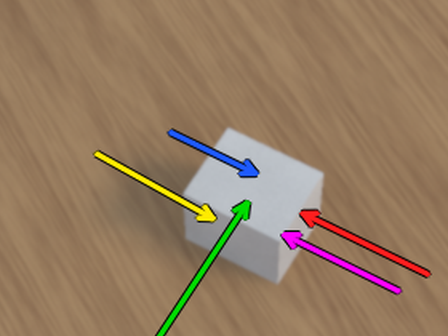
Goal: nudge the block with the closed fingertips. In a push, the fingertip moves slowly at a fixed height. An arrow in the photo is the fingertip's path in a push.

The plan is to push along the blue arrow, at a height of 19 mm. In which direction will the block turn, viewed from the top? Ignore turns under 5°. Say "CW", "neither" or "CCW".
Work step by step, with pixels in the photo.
The push goes from (171, 132) to (255, 173).
In the photo, it goes mostly right.
The center of mass is at (253, 206). Projected to the push's height, it's at (253, 198).
The push's line passes above the center of mass.
Pushing right, above the center of mass, turns it clockwise.
Answer: CW
